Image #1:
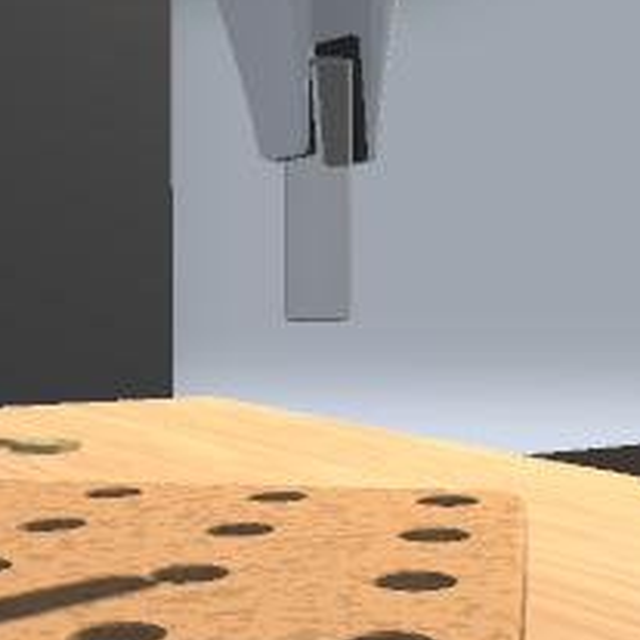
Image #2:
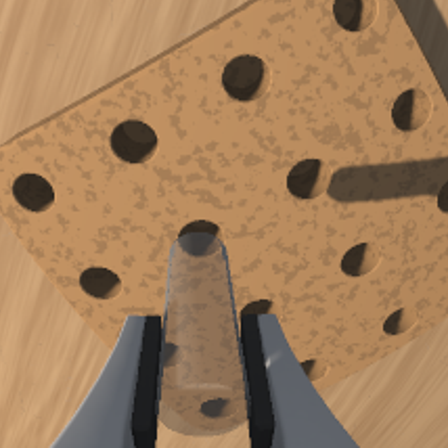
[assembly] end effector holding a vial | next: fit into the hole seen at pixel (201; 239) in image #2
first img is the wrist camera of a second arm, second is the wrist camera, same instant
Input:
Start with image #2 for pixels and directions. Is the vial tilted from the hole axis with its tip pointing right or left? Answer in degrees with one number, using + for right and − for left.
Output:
-1

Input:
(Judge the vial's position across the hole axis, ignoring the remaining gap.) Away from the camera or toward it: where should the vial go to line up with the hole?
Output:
Away from it

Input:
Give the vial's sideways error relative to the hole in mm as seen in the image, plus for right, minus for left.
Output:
-0.9 mm

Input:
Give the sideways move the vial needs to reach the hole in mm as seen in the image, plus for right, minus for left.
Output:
+0.9 mm

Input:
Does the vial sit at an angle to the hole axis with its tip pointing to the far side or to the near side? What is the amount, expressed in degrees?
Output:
far side, 1 deg

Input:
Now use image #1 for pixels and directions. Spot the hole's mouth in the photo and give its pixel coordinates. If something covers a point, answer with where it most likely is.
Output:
(236, 529)

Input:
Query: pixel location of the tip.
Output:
(317, 320)

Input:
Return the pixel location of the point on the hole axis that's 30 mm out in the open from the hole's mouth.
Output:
(236, 357)

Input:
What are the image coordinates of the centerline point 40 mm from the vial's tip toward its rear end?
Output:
(318, 74)

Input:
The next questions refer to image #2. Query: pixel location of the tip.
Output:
(198, 253)

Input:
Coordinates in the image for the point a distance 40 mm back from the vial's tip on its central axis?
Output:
(203, 400)

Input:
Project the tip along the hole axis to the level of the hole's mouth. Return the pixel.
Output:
(198, 183)

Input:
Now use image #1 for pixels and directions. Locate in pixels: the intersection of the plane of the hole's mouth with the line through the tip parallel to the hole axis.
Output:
(317, 541)

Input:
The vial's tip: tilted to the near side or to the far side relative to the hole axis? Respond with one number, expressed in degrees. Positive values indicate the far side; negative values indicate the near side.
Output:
1

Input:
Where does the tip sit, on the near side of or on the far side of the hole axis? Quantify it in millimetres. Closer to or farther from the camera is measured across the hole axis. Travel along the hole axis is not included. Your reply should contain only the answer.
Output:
near side, 11.1 mm

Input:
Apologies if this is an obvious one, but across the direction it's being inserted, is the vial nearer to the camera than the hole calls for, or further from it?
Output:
nearer
